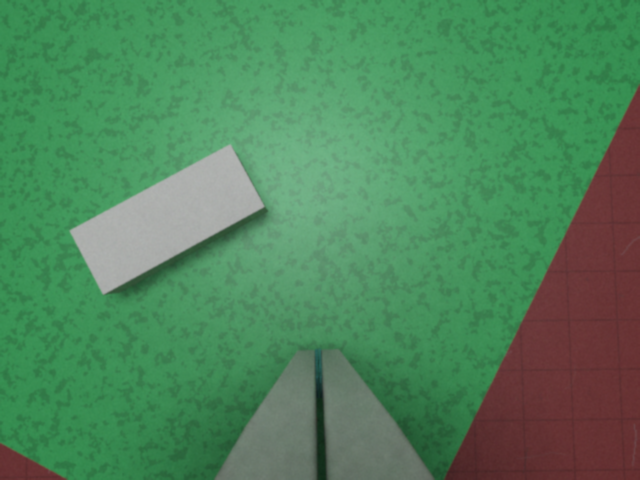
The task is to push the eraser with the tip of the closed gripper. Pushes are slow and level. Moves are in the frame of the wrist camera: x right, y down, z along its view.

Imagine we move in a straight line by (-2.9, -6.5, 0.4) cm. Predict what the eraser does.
It slides, and turns counterclockwise by about 35° (seen from above).

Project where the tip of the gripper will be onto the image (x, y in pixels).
(230, 156)
